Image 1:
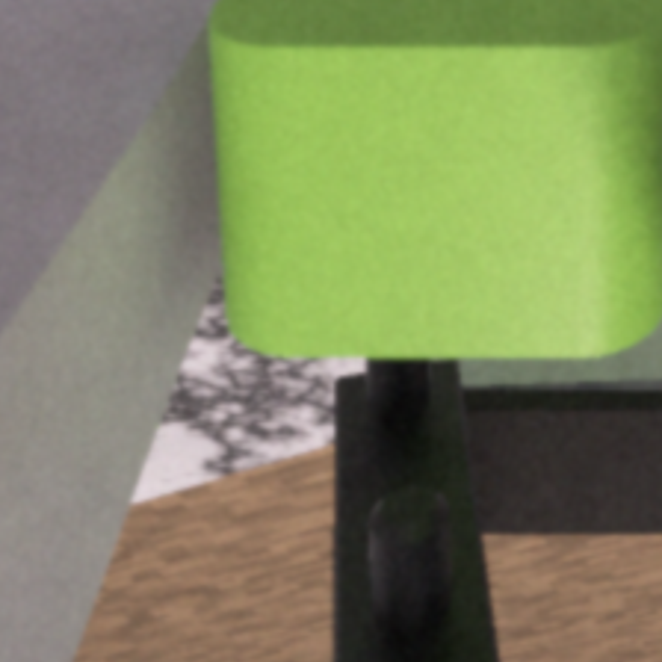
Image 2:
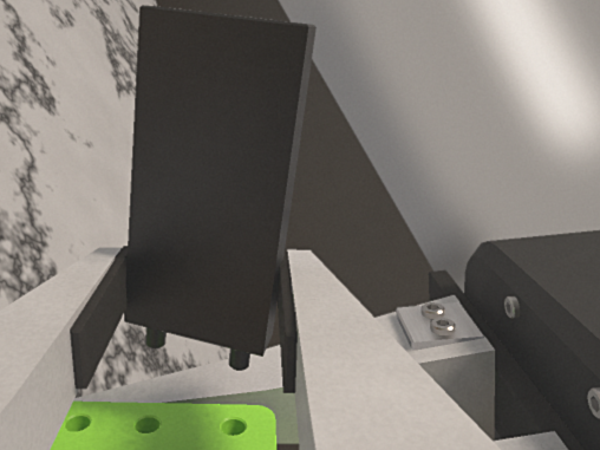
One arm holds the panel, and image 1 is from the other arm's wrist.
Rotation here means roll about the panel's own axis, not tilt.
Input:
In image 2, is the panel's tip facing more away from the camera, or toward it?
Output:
away
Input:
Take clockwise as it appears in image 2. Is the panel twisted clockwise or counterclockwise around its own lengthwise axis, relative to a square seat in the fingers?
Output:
clockwise
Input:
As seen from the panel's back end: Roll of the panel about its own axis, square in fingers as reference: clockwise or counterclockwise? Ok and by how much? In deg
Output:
clockwise, 13°
